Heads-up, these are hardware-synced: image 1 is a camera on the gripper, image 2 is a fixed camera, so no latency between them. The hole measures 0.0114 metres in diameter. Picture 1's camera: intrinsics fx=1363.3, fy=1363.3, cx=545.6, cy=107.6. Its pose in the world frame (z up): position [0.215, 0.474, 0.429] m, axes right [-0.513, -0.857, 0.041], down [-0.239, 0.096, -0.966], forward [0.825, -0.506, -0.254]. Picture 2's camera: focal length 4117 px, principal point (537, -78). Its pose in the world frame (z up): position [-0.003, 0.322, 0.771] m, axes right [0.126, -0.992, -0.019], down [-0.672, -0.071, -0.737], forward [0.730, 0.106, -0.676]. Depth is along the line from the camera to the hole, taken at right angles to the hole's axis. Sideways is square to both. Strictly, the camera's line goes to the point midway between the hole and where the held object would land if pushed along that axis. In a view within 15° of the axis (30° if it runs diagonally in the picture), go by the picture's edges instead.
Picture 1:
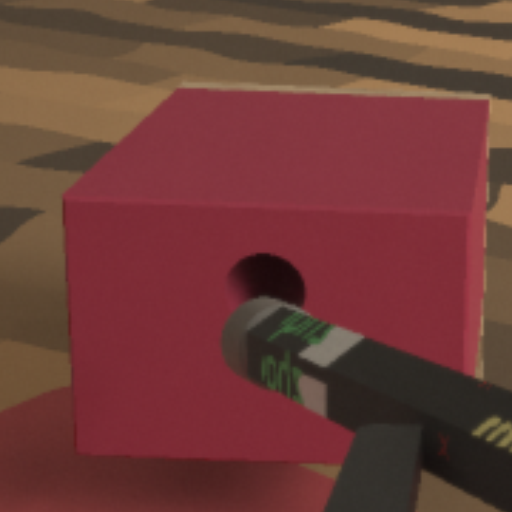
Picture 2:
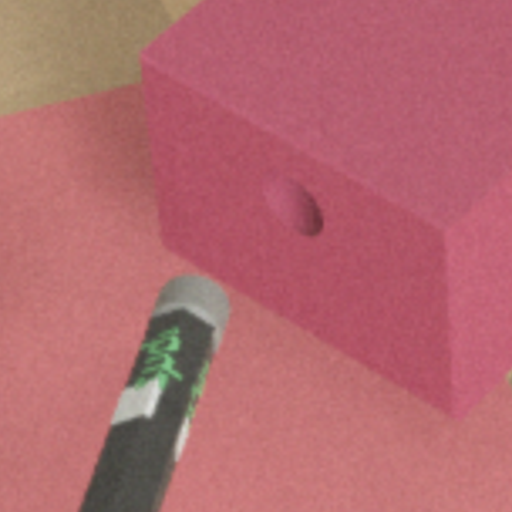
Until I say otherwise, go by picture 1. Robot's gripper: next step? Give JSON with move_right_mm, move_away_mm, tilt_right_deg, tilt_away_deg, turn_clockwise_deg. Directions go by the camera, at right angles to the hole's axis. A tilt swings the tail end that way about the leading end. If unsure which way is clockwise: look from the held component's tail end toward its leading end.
{"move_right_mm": -2.0, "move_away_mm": 5.6, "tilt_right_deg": -20, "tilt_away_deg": 27, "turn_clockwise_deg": 0}
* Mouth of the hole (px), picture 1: (265, 291)
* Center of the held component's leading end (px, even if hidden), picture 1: (258, 338)
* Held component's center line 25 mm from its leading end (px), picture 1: (336, 372)
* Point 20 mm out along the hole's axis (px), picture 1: (233, 352)
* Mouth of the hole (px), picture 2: (292, 203)
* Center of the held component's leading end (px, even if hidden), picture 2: (195, 301)
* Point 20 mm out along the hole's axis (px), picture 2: (197, 288)
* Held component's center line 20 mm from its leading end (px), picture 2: (164, 386)
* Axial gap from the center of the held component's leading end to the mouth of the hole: 24.6 mm
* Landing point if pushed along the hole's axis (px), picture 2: (313, 195)
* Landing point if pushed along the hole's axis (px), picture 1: (294, 264)

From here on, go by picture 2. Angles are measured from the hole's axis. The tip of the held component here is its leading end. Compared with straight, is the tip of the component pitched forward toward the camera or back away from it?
The tip is pitched back away from the camera.

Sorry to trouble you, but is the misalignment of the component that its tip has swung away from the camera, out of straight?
Yes

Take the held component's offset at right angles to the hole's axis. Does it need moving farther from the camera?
Yes.

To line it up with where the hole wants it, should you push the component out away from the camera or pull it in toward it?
Push out
